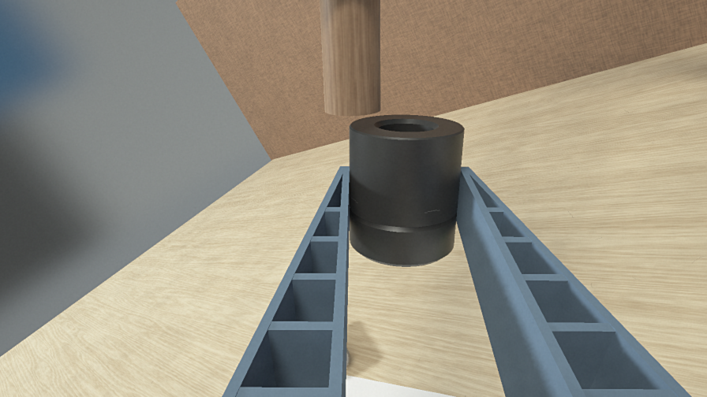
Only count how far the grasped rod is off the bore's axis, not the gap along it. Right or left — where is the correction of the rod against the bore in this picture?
Right

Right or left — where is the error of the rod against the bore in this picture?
Left

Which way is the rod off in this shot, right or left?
It's off to the left.

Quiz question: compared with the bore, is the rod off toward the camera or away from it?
Toward it

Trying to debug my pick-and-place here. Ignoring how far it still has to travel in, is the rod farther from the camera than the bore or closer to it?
Closer

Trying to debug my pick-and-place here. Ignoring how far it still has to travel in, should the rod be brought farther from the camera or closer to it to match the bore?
Farther
